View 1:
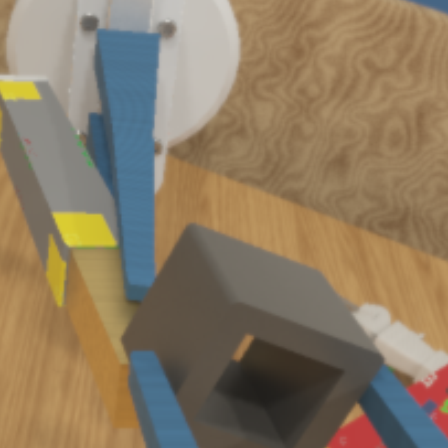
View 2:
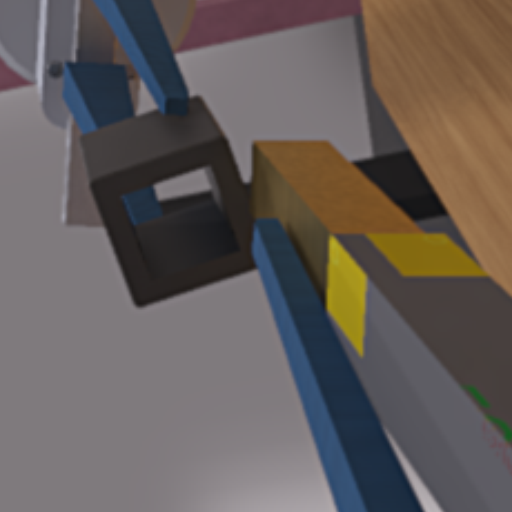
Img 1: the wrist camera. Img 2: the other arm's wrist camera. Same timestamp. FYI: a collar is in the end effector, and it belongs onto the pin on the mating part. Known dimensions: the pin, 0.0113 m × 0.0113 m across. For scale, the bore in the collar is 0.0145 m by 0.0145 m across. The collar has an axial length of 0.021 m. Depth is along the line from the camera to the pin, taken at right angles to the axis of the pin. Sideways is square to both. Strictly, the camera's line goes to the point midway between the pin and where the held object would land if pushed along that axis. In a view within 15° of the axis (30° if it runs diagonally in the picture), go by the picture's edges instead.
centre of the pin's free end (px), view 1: (153, 396)
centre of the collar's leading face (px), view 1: (219, 307)
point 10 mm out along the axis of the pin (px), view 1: (173, 438)
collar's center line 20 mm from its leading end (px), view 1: (266, 393)
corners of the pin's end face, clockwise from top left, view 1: (120, 363), (195, 364), (186, 428), (113, 427)
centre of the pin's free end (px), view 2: (288, 176)
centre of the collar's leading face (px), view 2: (180, 223)
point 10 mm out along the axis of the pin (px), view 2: (269, 153)
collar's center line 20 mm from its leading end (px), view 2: (160, 175)
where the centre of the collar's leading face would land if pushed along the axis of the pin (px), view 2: (181, 225)
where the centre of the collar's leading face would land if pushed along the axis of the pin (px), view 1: (218, 304)

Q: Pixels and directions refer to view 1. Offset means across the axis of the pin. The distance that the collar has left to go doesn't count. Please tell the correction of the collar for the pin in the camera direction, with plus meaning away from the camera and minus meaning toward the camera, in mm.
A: +10 mm

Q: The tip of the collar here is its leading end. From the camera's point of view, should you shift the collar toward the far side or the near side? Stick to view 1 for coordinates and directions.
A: The far side

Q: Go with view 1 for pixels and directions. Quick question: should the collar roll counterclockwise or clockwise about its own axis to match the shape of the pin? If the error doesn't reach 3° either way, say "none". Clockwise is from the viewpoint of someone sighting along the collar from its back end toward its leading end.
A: counterclockwise

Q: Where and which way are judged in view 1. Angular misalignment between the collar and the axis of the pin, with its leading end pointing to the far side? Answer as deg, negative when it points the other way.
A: -2

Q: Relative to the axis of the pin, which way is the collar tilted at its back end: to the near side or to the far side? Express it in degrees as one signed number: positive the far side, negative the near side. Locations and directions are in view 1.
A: 2

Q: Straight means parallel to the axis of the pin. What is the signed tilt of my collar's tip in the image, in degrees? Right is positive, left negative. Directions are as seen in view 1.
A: 2°

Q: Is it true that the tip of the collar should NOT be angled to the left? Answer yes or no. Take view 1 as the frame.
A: no

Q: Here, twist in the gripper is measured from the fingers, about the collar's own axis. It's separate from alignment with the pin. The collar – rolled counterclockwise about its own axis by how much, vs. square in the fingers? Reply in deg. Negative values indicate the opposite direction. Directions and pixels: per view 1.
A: -23
